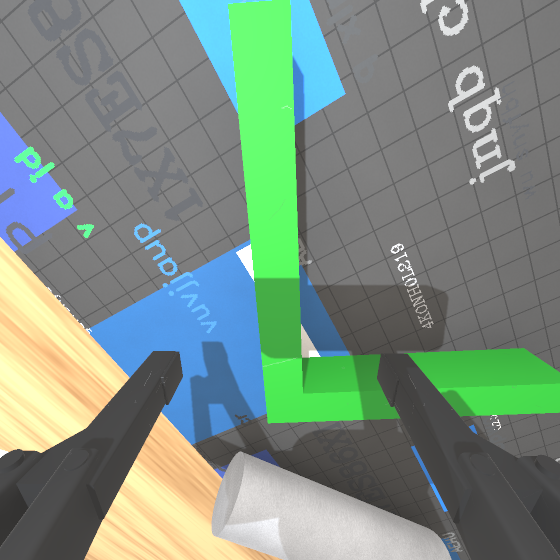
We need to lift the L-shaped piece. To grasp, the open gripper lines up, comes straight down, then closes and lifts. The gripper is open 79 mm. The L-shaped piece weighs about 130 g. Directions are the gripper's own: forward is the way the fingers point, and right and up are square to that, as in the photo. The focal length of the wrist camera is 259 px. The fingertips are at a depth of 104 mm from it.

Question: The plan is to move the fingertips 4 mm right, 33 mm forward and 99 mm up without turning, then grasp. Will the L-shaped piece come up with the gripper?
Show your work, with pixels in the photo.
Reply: Open fingertips: [190, 98] and [394, 99]
Their height above the table: 7 mm
Way in: clear.
The fingers overlap it by 20 mm from their tips.
Width at the pads: 17 mm
Once gripped, the pads press on it head-on.
Weight: about 130 g
Center of mass: [346, 319], 100 mm horizontally from the middle of where it's gripped
The pads can hold that.
Answer: Yes
